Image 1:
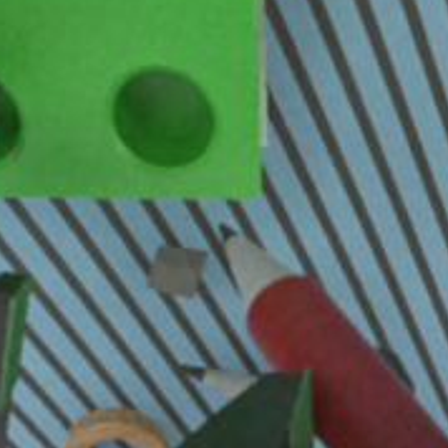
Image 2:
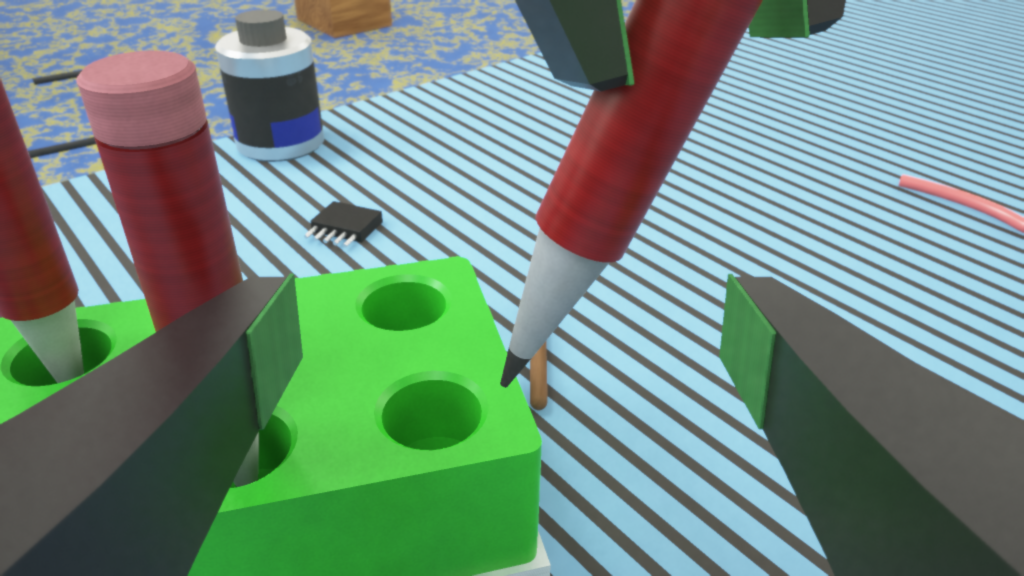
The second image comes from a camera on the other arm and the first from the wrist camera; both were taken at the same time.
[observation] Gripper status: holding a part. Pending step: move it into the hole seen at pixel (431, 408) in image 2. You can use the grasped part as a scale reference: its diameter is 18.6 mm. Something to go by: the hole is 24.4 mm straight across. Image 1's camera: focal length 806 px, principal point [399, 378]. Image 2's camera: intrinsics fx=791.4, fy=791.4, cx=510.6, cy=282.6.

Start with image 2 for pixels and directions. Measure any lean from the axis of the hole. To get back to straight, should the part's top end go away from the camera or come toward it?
Toward

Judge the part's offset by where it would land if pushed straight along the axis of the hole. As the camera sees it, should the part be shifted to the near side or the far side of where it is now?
the far side

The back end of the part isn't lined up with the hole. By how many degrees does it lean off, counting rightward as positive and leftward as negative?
+21.7°

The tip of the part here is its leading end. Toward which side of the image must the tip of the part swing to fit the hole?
Right

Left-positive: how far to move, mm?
16.6 mm

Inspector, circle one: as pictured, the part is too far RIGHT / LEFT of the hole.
Right

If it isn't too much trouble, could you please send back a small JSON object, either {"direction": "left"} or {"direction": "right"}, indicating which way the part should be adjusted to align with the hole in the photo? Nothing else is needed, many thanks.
{"direction": "left"}
